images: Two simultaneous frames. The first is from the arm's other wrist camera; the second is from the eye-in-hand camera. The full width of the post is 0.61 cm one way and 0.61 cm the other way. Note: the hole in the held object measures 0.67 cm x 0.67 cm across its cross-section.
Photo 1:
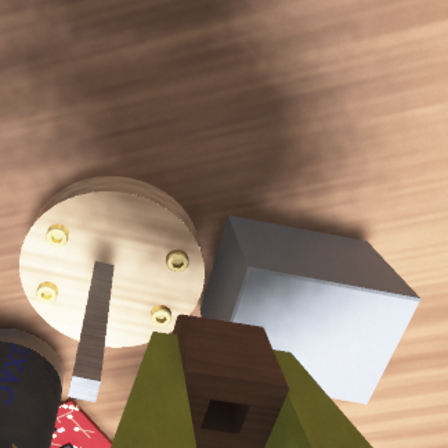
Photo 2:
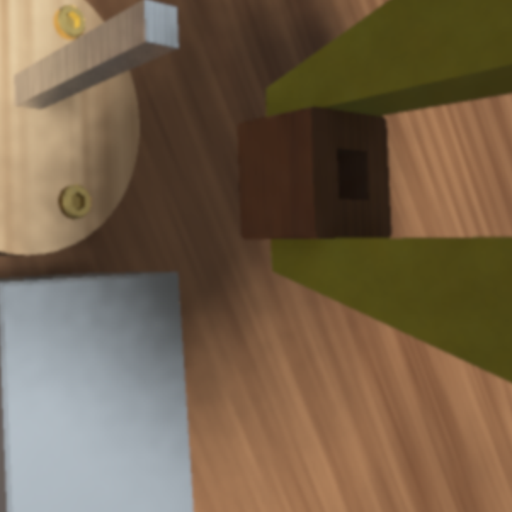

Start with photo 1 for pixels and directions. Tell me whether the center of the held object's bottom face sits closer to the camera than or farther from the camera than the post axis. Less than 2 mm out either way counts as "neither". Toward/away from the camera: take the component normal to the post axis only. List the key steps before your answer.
Photo 1: leading end at (210, 353), post at (84, 389)
Photo 2: leading end at (276, 182), post at (161, 23)
Let g be the gap along the axis, d the offset away from photo 1's camera, and s the offset to the right in photo 1
s ≈ 25.7 mm
In photo 1 it looks -8.5 mm out along the axis: 0.81 g + 0.58 d - 0.1 s = -8.5
In photo 2 it looks 5.7 mm out along the axis: 0.75 g - 0.64 d - 0.2 s = 5.7
Solving: g = 2.6 mm, d = -13.9 mm
Answer: Closer
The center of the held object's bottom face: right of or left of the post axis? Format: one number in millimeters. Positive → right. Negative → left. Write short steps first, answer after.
Leading end at (210, 353), post at (84, 389)
Gap along the axis ≈ 2.5 mm
Pushed straight on, it lands at (208, 341)
Its miss has a component of 123.8 px right
Scale that way ≈ 4.83 px/mm
Offset = 123.8 / 4.83 = 25.6 mm
Answer: 25.6
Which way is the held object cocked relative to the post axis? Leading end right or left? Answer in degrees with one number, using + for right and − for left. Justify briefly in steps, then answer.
Leading end at (210, 353)
10 mm back along its center line: (222, 407)
If it were straight, that would be at (220, 407)
The difference has a component of 2.6 px right
At about 6.02 px/mm, that's 2.6 / 6.02 = 0.4 mm
Its tail end leans asin(0.4 / 10) = 2° that way, so its leading end points left
Answer: -2
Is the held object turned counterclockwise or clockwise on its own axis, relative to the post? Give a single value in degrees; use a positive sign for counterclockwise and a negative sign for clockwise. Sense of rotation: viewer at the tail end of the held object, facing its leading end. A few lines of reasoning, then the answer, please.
Across its leading end, its midline runs from (167, 346) to (252, 359)
Matched to the post, that would run from (167, 346) to (252, 360)
So it's rolled about 1° counterclockwise
Answer: 1
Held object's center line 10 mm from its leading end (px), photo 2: (342, 175)
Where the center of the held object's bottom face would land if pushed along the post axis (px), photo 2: (262, 184)
